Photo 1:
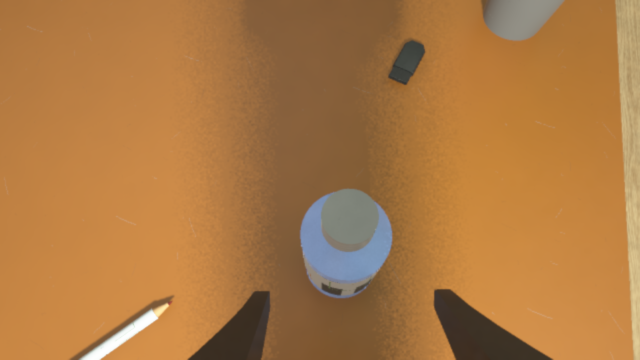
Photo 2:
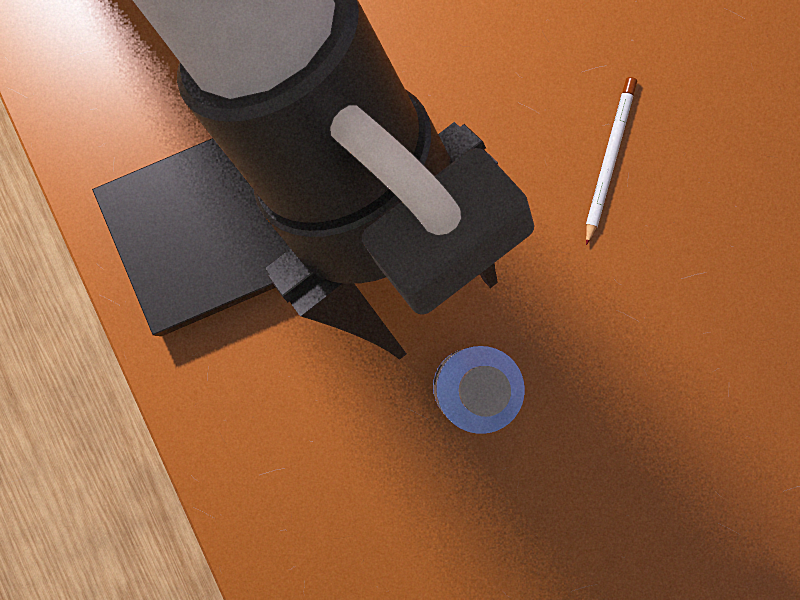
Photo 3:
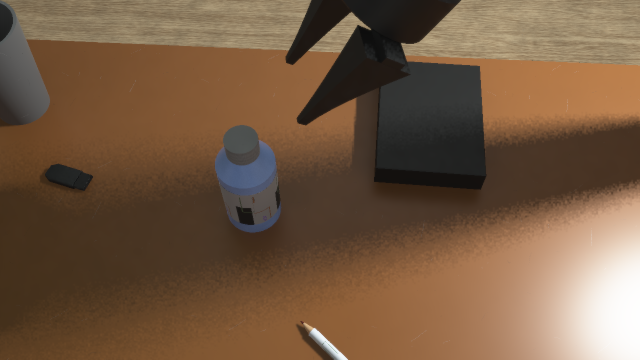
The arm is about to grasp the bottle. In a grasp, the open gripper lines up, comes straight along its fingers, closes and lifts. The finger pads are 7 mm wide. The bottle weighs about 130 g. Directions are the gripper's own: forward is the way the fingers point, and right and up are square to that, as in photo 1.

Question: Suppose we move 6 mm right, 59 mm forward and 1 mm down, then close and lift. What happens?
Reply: The fingers miss it, and close on air.
